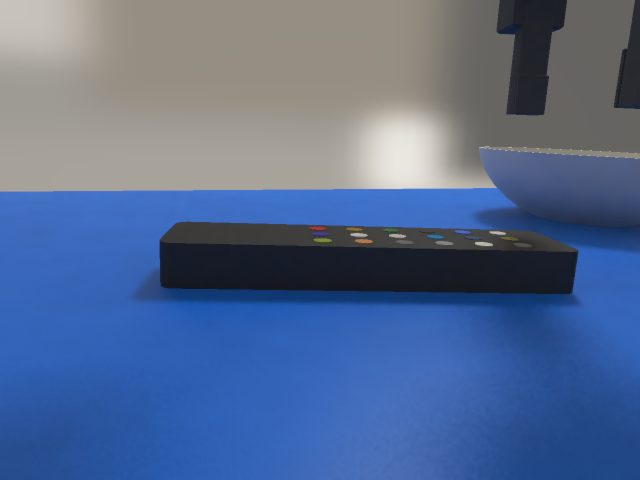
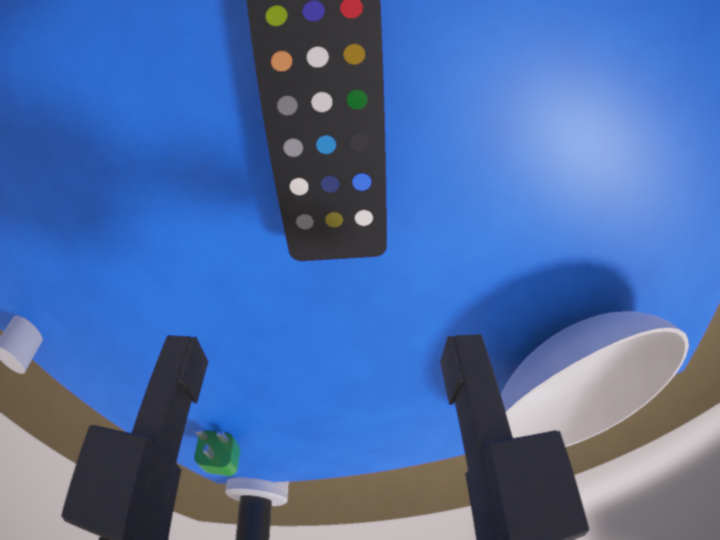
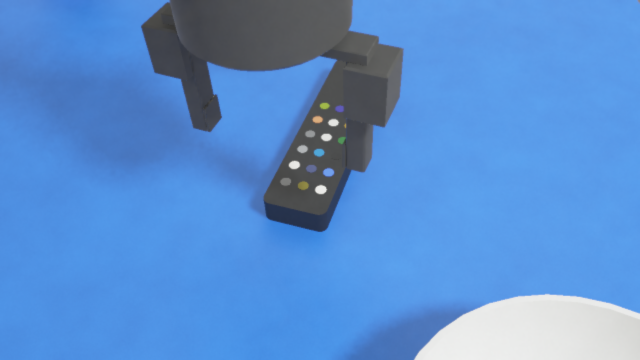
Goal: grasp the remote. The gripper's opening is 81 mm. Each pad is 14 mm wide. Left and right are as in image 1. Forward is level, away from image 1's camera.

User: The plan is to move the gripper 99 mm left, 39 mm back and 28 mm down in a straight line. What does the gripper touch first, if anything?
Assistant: Nothing
